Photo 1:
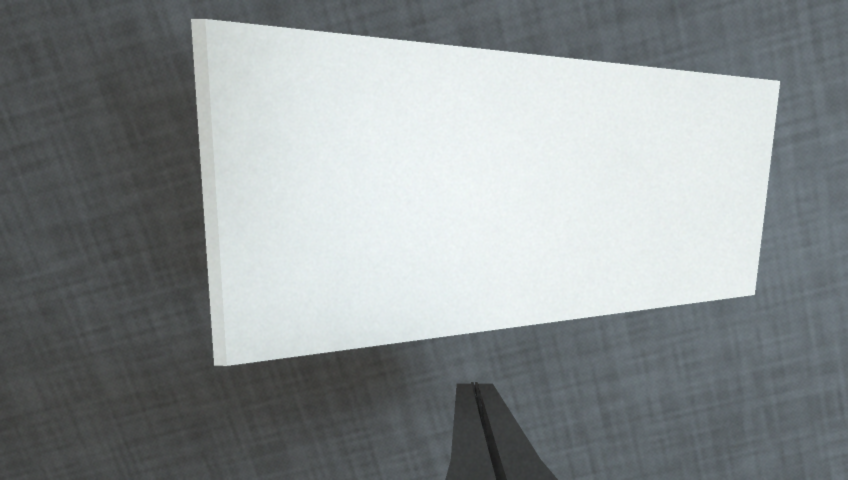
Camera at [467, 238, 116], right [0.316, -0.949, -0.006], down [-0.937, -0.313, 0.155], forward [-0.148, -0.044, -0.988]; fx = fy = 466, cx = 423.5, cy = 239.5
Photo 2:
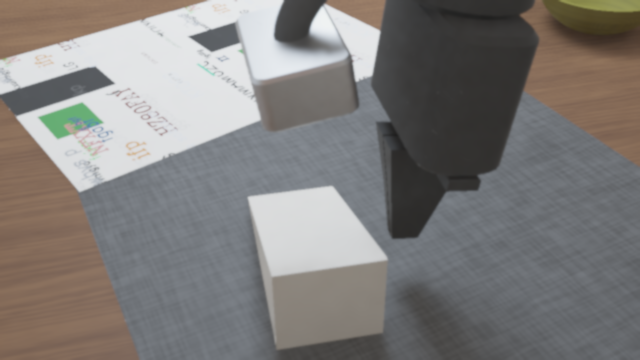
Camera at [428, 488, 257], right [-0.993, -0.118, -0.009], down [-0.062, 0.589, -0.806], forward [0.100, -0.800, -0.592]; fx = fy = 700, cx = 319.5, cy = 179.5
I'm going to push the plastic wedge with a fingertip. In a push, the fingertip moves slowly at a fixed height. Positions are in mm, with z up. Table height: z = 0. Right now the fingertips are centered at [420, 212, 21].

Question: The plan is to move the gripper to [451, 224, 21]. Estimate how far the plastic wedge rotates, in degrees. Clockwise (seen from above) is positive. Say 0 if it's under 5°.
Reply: 0

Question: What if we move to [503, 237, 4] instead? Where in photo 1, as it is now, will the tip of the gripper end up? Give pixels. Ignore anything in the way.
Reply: [483, 12]

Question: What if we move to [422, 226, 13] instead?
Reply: [414, 365]

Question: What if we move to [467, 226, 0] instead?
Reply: [472, 183]

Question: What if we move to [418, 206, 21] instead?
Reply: [495, 424]

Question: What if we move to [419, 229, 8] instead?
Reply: [399, 365]
